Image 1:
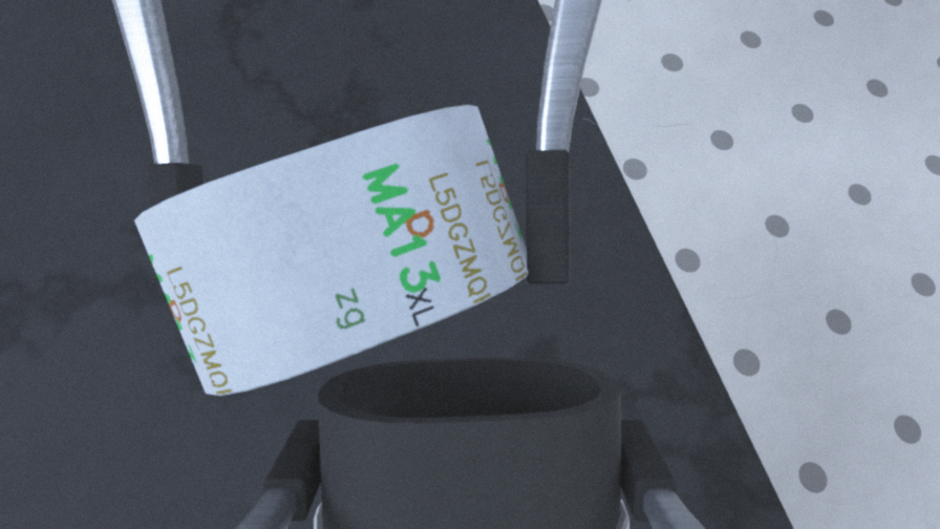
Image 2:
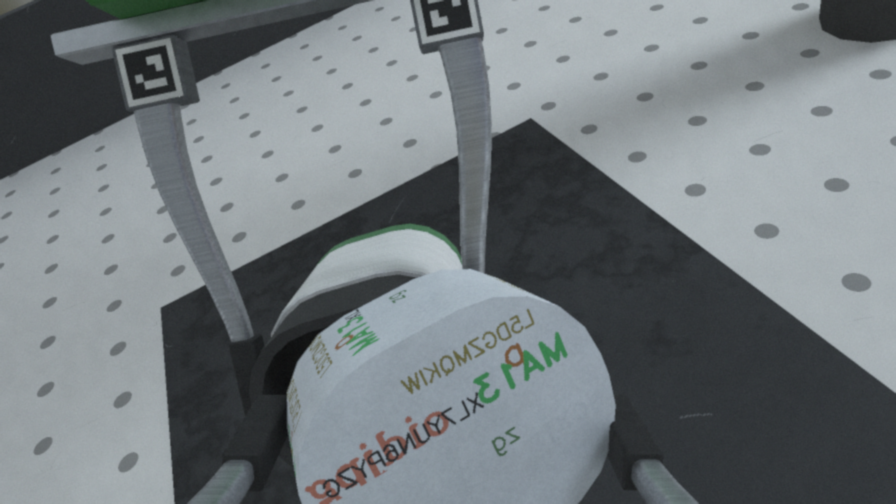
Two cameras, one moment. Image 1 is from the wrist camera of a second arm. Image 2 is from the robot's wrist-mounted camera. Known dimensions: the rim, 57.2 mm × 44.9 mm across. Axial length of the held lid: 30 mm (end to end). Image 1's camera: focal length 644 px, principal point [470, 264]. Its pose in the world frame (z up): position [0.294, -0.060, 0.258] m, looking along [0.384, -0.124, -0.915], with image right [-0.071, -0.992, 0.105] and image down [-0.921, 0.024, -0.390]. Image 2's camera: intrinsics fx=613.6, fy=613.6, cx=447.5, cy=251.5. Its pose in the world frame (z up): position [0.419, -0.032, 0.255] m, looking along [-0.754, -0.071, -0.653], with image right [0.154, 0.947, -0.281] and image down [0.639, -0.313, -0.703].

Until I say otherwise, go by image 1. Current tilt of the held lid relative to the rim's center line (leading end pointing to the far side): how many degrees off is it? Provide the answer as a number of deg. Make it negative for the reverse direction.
0
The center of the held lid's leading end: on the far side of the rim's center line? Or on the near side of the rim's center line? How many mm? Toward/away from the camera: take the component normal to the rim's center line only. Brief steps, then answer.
Image 1: leading end at [374, 322], rim at [468, 384]
Image 2: leading end at [424, 389], rim at [362, 394]
Let g be the gap along the axis, d the offset away from image 1's camera, and s the offset to the right in image 1
s ≈ -17.7 mm
In image 1 it looks 11.7 mm out along the axis: 0.97 g + 0.26 d + 0.02 s = 11.7
In image 2 it looks -4.4 mm out along the axis: 0.47 g + 0.75 d + 0.46 s = -4.4
Solving: g = 13.3 mm, d = -3.4 mm
Answer: 3.4 mm to the near side
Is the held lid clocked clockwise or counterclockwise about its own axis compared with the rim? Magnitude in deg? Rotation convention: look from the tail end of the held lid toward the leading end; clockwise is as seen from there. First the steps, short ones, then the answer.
Across its leading end, its midline runs from [210, 384] to [524, 264]
Matched to the rim, that would run from [215, 380] to [528, 265]
So it's rolled about 7° counterclockwise
Answer: 7° counterclockwise
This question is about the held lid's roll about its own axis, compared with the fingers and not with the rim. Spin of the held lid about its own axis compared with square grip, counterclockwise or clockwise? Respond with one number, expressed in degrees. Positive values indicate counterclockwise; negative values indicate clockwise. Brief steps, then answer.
Across its leading end, its midline runs from [210, 384] to [524, 264]
Square in the fingers, that would run from [237, 365] to [530, 273]
So it's rolled about 25° counterclockwise
Answer: 25
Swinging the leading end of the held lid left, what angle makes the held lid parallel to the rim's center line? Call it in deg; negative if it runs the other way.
19
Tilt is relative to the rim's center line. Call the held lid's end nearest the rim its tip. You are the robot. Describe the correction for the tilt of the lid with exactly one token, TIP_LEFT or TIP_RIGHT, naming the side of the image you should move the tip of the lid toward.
TIP_LEFT
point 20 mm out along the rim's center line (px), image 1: [467, 282]
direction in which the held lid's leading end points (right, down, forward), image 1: [0.33, 0.94, 0.11]
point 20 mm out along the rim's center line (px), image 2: [351, 436]
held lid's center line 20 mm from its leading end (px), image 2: [451, 423]
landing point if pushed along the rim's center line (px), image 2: [425, 364]
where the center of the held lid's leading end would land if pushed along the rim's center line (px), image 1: [376, 392]
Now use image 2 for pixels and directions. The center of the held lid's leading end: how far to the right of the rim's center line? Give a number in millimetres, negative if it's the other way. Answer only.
14.4
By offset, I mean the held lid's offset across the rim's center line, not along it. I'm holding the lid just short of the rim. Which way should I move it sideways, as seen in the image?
Left.
